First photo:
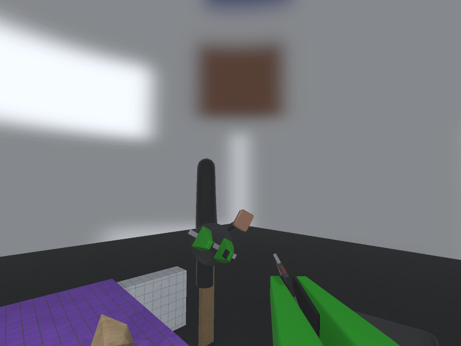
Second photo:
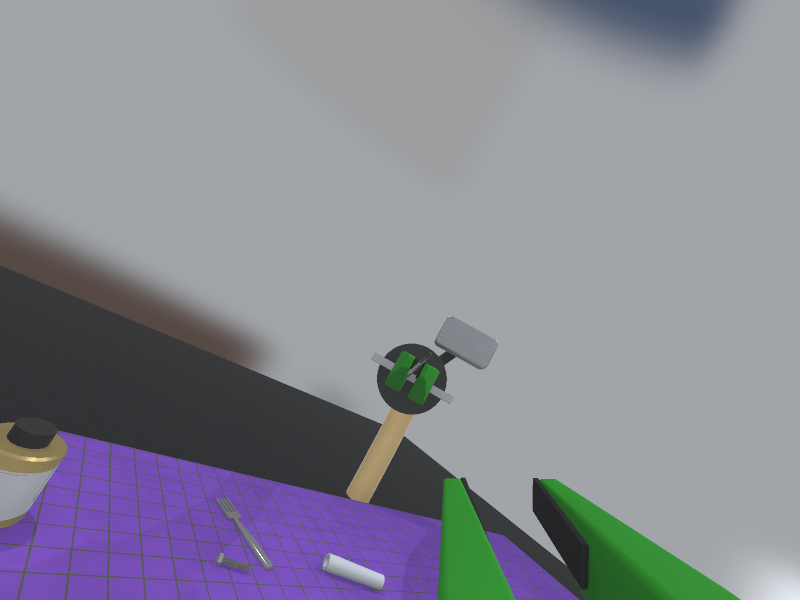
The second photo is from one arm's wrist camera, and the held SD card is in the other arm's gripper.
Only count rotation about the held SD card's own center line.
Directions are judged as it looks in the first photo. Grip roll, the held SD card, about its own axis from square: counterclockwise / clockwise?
counterclockwise
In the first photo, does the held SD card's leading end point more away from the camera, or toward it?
away
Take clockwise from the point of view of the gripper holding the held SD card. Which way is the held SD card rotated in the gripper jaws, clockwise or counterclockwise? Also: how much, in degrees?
counterclockwise, 20°
